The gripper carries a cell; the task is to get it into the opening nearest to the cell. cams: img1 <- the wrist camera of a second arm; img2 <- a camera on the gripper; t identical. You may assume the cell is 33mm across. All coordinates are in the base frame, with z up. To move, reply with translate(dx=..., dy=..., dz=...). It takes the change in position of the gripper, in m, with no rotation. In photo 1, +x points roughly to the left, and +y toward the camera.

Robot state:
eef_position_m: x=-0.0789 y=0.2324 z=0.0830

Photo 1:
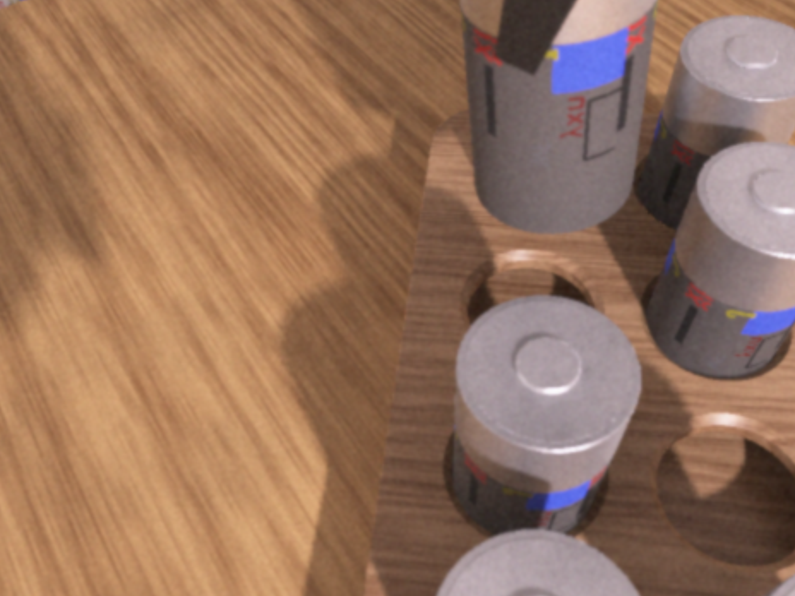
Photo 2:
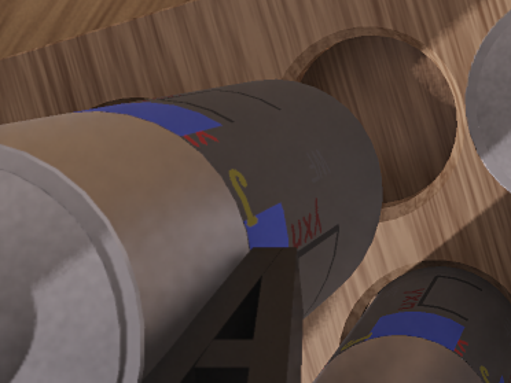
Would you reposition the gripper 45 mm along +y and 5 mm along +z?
translate(dx=0.0000, dy=0.0450, dz=0.0050)

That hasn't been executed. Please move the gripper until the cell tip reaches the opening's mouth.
translate(dx=0.0000, dy=0.0003, dz=-0.0447)
